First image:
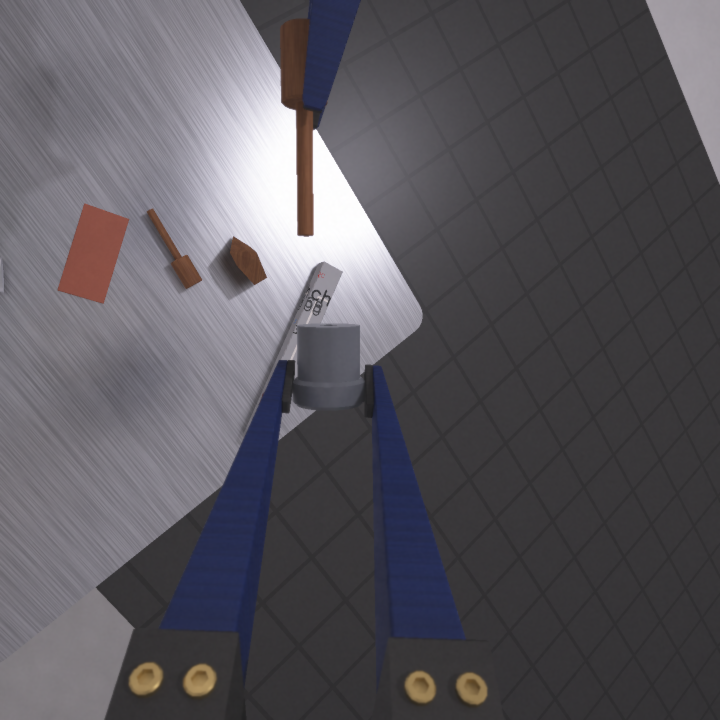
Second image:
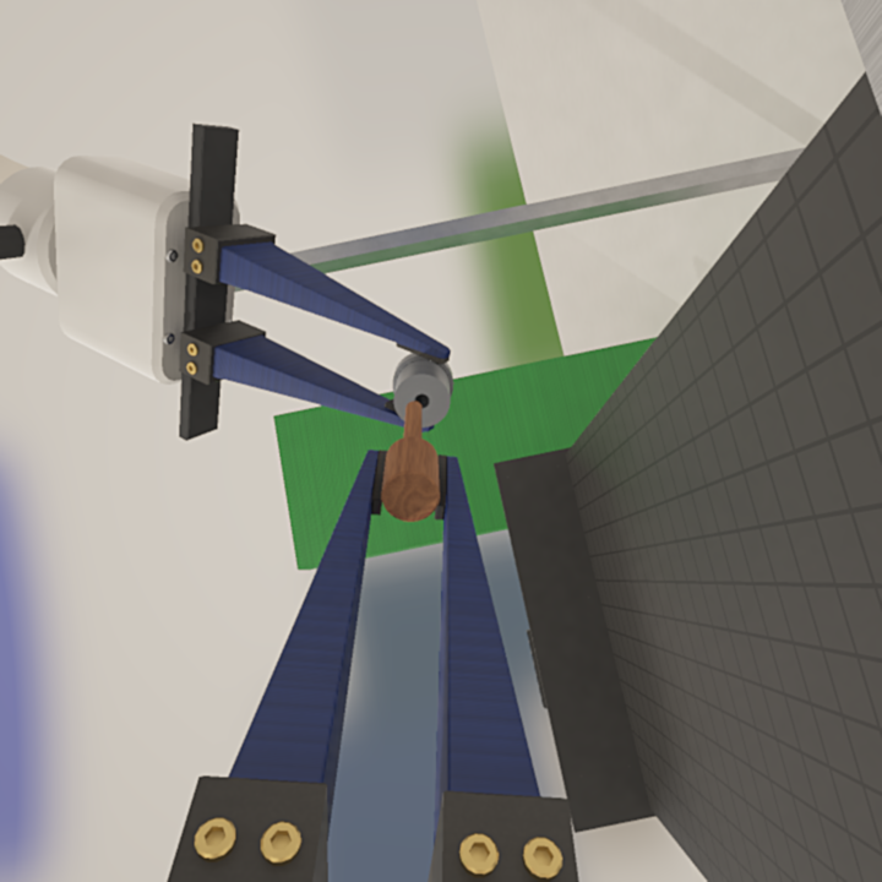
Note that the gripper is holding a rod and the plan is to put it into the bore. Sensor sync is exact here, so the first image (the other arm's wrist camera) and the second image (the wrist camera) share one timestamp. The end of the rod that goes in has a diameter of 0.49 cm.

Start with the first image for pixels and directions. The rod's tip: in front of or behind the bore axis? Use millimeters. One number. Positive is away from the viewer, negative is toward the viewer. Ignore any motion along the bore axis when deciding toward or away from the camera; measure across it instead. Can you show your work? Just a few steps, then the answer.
The first image: tip at [305, 235], bore at [328, 325]
The second image: tip at [413, 408], bore at [422, 401]
Let g be the gap along the axis, d the offset away from the first image's camera, and s the offset to the right in the first image
s ≈ -6.5 mm
In the first image it looks 25.7 mm out along the axis: 1.0 g + 0.06 d = 25.7
In the second image it looks -2.2 mm across the axis (right is positive): 0.99 d - 0.1 s = -2.2
Solving: g = 25.9 mm, d = -2.9 mm
So: -2.9
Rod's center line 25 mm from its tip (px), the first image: [304, 146]
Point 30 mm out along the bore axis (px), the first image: [327, 223]
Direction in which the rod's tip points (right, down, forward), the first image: [0.00, 0.99, 0.11]
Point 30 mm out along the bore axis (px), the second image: [419, 435]
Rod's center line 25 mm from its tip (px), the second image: [412, 441]
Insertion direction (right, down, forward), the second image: [0.00, -0.39, 0.92]
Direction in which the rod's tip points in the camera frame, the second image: [-0.02, -0.39, 0.92]
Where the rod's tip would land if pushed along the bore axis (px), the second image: [416, 381]
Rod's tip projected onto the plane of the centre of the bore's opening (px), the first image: [306, 325]
